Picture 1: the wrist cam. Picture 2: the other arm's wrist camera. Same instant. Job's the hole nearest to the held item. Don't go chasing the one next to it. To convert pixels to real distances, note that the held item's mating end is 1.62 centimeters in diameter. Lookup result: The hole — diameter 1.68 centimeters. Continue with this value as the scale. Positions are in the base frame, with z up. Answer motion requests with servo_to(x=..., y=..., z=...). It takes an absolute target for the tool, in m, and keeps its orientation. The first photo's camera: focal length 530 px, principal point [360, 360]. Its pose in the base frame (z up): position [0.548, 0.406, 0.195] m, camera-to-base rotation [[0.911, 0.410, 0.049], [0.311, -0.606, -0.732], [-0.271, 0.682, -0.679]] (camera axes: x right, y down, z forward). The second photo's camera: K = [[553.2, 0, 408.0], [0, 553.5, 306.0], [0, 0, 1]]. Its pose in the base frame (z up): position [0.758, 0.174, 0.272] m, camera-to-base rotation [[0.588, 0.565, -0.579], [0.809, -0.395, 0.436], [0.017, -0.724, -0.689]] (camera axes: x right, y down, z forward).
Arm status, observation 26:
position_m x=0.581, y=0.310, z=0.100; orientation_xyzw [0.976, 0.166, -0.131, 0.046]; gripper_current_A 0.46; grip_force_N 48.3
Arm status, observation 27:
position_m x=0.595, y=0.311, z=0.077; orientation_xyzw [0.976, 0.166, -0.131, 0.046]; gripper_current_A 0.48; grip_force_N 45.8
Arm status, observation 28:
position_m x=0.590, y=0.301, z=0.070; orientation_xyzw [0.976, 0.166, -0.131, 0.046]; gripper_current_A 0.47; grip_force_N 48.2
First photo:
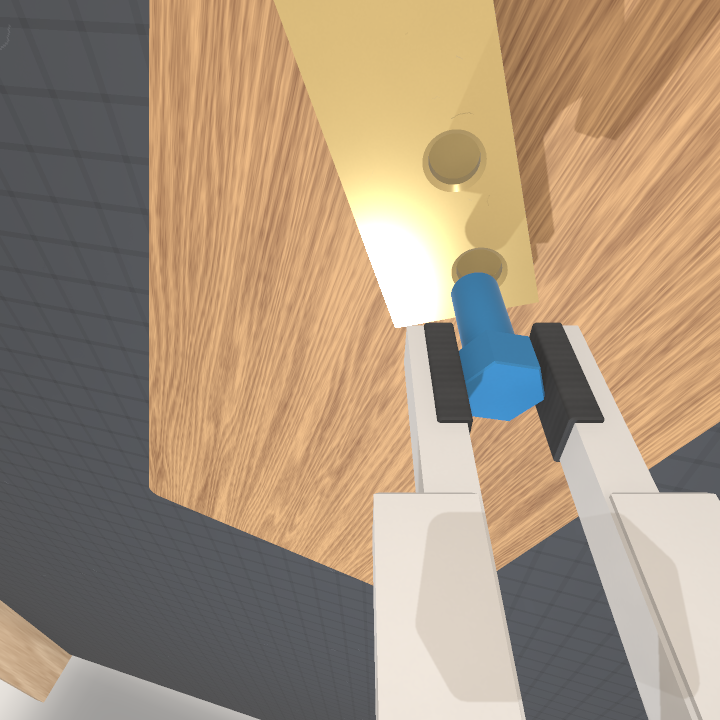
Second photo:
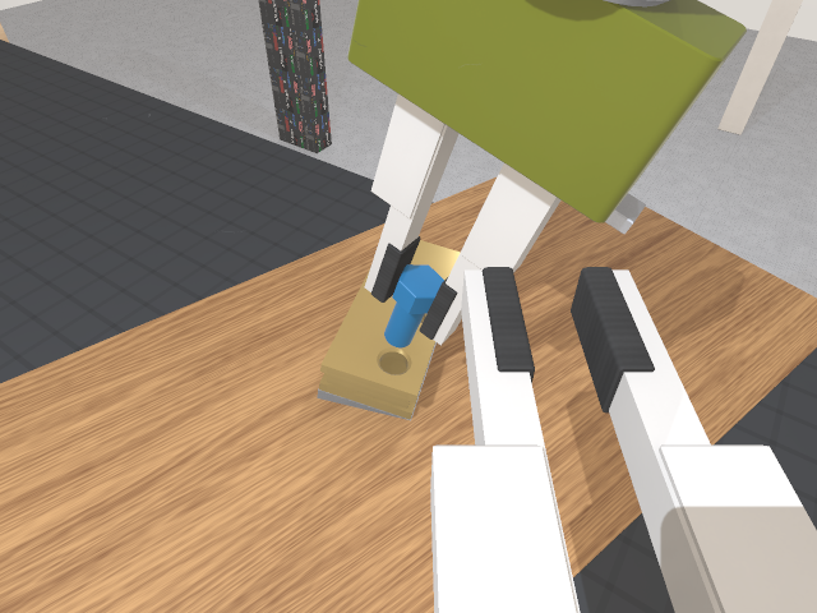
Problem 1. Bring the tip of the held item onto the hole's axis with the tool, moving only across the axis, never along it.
servo_to(x=0.593, y=0.299, z=0.070)
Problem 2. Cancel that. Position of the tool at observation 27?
x=0.595, y=0.311, z=0.077
